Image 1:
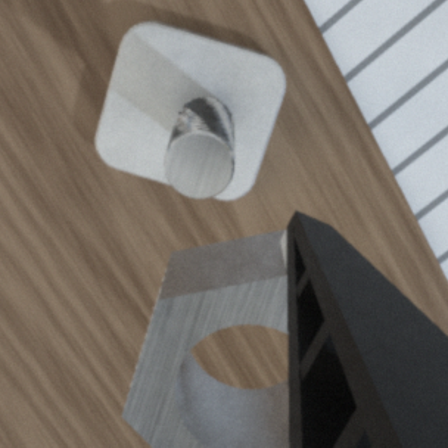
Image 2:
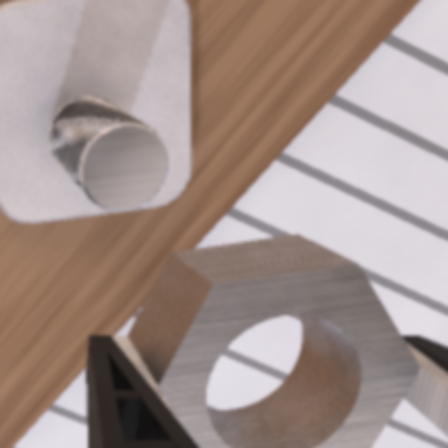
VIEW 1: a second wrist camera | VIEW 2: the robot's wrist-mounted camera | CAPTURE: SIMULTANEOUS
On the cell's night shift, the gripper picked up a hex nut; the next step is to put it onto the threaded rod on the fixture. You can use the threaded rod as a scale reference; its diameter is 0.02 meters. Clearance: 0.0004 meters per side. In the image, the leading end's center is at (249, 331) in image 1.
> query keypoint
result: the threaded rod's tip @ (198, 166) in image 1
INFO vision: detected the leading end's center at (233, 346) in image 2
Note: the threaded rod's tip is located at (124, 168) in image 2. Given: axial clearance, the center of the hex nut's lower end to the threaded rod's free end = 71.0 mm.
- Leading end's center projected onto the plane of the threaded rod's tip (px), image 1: (241, 181)
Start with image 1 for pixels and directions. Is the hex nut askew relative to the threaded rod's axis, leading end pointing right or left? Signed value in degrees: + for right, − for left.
1
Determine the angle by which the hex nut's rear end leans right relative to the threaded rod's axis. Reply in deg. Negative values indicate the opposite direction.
-1
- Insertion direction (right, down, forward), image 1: [0.04, -0.21, 0.98]
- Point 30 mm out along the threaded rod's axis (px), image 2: (162, 201)
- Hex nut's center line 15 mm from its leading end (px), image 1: (249, 385)
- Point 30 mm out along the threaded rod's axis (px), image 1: (192, 209)
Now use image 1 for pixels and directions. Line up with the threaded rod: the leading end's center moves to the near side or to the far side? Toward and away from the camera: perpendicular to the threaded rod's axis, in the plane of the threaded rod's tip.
Near side
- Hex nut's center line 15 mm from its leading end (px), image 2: (277, 383)
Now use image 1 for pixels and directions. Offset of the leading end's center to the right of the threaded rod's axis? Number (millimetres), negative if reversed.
11.6
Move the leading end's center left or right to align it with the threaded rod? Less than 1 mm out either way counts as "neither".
Left
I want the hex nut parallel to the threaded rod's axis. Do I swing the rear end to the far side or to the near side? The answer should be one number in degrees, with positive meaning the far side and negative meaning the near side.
3
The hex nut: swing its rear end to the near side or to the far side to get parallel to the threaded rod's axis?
Far side
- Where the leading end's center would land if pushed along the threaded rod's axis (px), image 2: (123, 223)
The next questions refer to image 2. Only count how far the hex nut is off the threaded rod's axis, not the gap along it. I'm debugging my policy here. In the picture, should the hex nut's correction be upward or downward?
Upward
